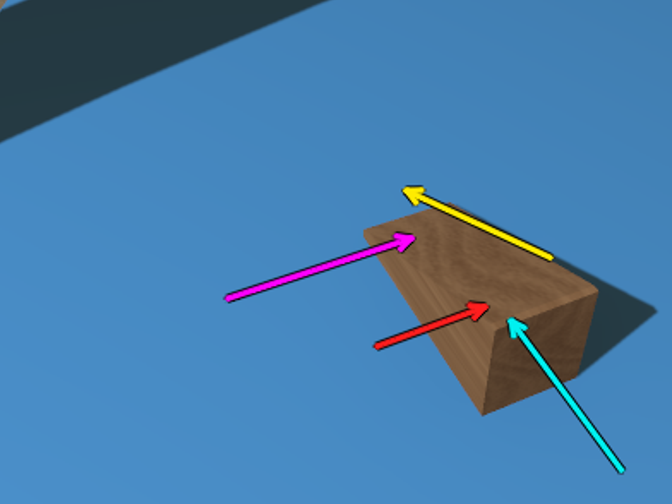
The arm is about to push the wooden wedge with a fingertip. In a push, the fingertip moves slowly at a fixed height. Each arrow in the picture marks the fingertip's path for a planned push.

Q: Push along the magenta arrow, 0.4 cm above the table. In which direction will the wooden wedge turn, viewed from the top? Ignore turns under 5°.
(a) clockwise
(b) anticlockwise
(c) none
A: a
